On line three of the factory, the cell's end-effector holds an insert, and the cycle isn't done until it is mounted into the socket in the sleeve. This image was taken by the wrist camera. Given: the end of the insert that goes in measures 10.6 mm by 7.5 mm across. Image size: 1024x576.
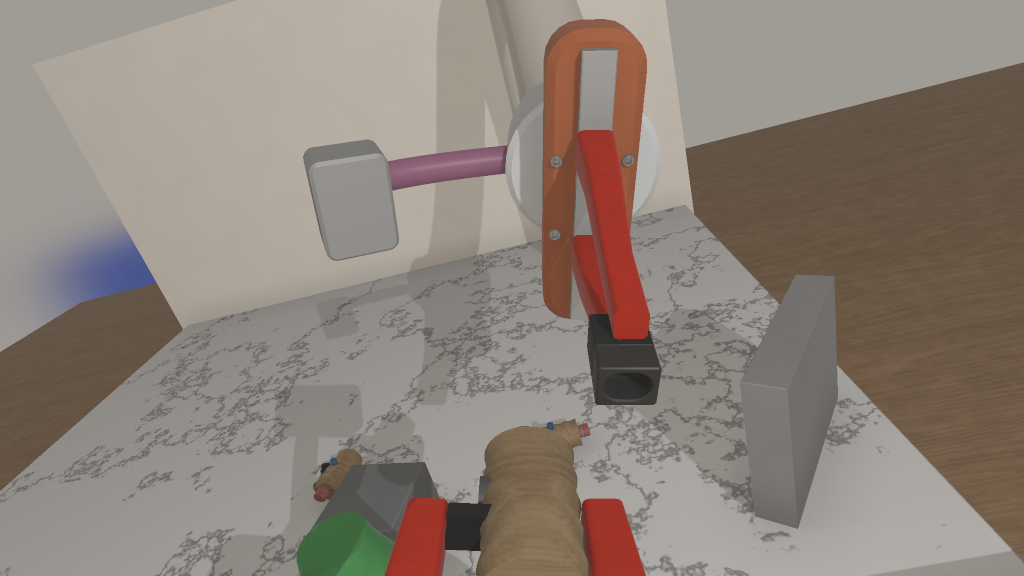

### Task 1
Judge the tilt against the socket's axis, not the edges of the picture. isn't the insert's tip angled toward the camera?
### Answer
no
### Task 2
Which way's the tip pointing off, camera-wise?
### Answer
Away from the camera.
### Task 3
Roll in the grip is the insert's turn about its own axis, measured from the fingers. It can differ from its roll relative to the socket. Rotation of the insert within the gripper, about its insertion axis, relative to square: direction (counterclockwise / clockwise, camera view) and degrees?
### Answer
clockwise, 3°
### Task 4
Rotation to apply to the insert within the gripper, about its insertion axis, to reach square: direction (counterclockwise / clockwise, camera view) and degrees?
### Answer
counterclockwise, 3°
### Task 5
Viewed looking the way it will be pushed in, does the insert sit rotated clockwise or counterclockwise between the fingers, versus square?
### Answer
clockwise
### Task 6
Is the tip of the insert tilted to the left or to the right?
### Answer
The tip is tilted to the left.
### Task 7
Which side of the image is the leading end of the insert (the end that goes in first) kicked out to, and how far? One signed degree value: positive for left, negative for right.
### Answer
2°
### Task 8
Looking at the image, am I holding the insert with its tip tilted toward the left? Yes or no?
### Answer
Yes
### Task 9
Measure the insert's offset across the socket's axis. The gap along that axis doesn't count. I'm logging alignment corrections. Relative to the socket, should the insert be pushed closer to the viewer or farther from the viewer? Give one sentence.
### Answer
It should be pushed closer to the viewer.
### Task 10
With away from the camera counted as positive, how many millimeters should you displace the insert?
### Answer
-13.0 mm
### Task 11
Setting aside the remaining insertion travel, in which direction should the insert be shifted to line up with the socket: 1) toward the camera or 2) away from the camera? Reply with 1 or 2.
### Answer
1
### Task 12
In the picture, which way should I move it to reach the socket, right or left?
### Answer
right
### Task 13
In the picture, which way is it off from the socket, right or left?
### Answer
left
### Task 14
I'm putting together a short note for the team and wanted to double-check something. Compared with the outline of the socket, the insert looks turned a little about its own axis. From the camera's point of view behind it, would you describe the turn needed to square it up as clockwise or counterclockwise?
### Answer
Counterclockwise
